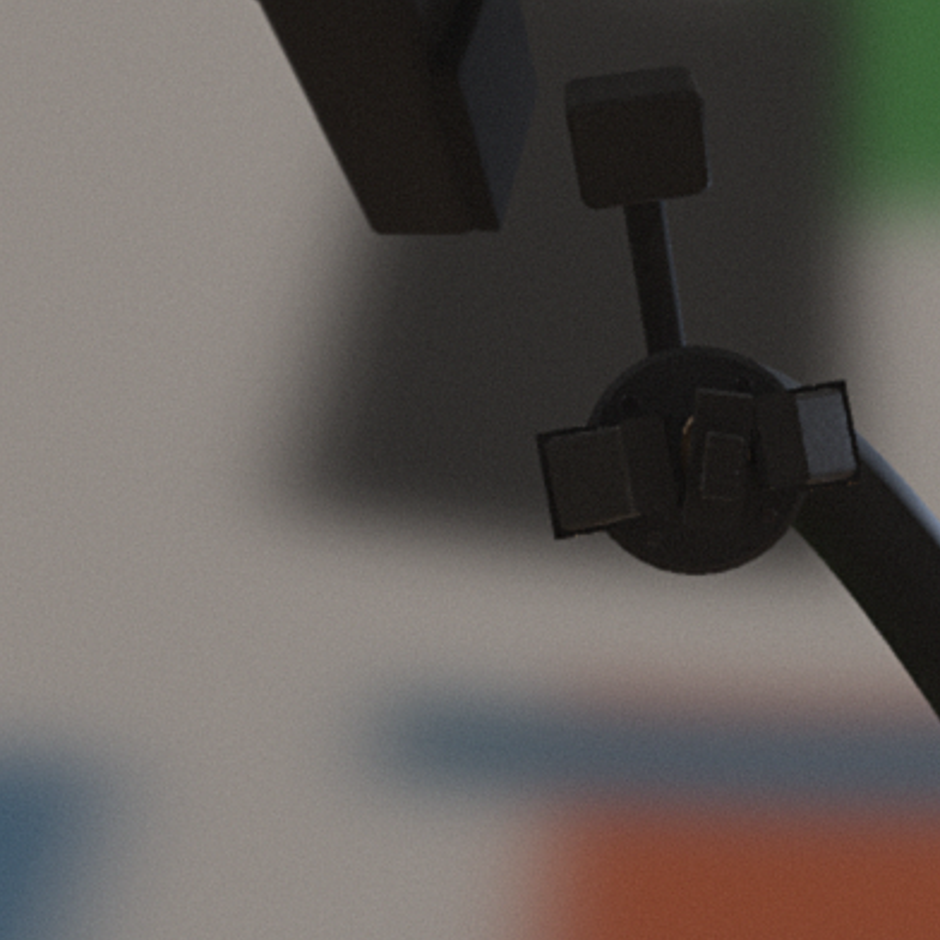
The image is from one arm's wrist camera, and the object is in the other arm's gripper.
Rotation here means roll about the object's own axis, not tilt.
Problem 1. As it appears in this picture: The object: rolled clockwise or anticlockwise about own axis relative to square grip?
Clockwise

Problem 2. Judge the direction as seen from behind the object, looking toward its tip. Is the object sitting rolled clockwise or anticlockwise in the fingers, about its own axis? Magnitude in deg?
16° anticlockwise

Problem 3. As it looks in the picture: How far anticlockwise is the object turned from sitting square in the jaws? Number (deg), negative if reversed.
-16

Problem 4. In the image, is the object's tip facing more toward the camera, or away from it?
Toward
